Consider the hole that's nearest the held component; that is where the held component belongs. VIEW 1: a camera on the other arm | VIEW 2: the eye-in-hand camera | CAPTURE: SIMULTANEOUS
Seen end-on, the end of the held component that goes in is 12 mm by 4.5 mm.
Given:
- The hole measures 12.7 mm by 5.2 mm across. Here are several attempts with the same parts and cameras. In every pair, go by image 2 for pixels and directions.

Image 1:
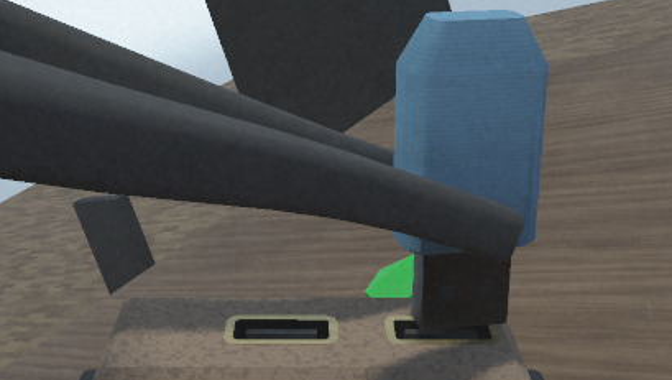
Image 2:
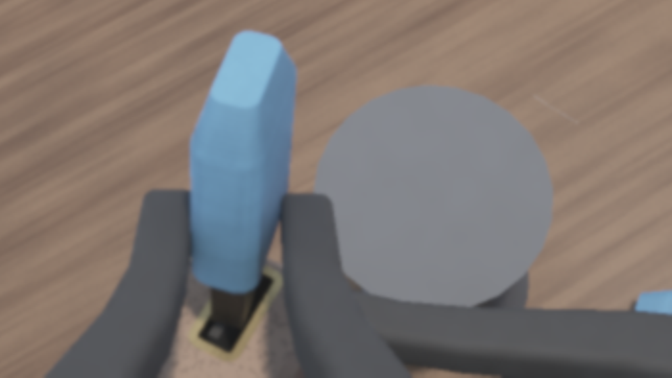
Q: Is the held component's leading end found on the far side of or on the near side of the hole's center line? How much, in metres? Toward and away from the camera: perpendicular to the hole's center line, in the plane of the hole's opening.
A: far side, 0.0025 m
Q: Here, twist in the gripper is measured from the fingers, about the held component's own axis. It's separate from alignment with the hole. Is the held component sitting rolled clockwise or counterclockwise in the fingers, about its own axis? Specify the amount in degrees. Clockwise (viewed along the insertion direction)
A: clockwise, 16 deg
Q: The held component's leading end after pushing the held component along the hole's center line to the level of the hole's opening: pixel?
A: x=239, y=290

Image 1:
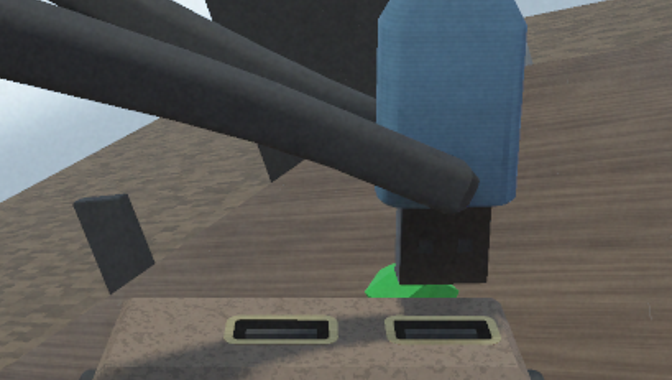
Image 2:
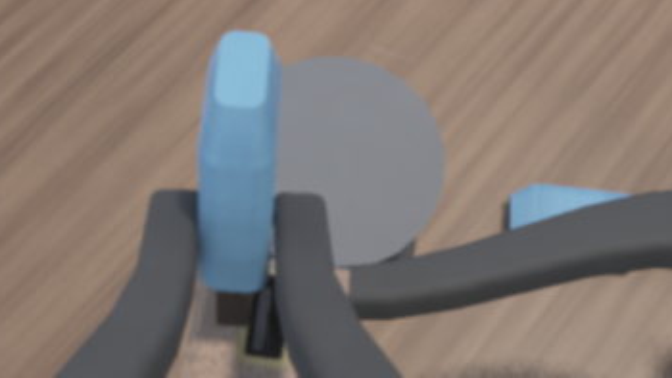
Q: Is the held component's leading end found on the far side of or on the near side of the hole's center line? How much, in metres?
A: far side, 0.0006 m
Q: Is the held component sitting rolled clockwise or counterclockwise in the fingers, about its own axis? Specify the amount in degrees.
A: clockwise, 3 deg
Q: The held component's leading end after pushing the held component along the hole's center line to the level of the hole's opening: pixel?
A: x=235, y=309
